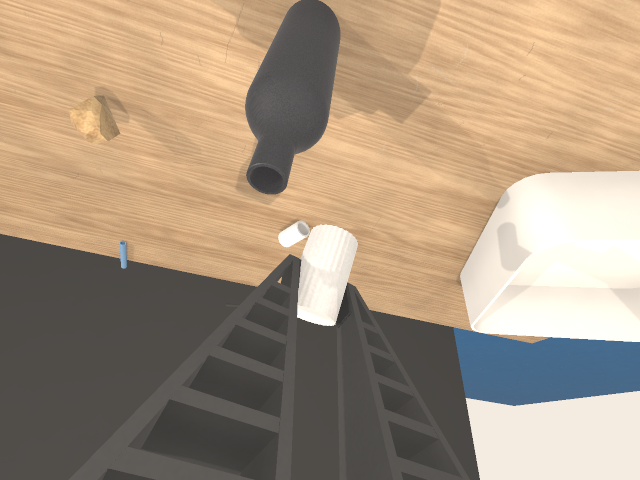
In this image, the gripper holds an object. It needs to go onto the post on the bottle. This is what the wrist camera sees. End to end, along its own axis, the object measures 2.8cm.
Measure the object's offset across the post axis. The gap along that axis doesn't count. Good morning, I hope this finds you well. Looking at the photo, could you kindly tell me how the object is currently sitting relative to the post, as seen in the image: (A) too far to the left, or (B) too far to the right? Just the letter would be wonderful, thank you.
B
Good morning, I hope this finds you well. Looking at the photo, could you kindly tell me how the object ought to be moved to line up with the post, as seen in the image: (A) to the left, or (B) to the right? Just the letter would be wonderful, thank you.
A
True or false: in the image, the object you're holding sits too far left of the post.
False
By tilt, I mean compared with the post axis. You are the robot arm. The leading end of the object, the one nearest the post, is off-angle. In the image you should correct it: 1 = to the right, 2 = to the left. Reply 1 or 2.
2
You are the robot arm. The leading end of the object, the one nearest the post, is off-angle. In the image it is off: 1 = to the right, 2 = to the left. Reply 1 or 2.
1
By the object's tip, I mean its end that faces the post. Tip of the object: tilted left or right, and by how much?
Right by 10°
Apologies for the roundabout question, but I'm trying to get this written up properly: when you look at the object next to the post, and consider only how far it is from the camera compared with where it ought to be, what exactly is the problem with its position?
It's too far from the camera
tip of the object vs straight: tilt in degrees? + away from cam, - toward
-9°
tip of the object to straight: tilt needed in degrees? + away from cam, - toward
+9°
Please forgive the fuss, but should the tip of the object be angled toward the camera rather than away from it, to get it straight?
No
